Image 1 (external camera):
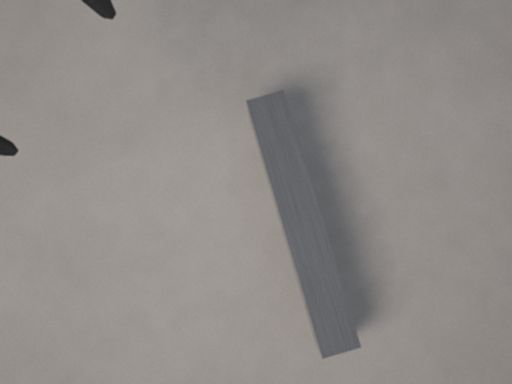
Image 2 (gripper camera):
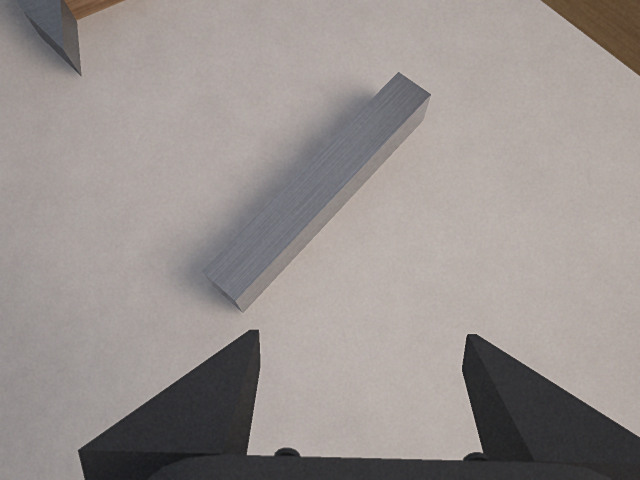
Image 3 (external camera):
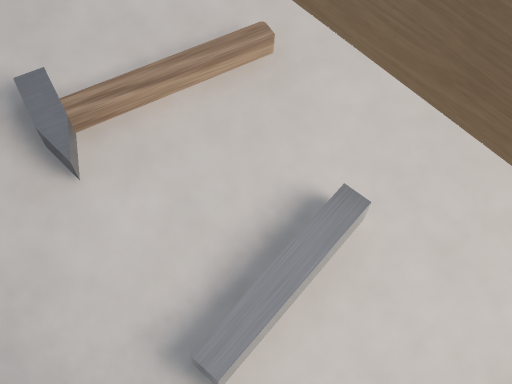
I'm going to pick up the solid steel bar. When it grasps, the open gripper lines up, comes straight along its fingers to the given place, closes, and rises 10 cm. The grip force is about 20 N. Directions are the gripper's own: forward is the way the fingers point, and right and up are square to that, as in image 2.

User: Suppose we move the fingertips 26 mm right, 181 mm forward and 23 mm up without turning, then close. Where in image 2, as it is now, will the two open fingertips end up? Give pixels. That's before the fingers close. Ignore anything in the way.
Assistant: (342, 127) and (446, 128)

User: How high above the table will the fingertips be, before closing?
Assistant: 32 mm

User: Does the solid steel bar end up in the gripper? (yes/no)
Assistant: no
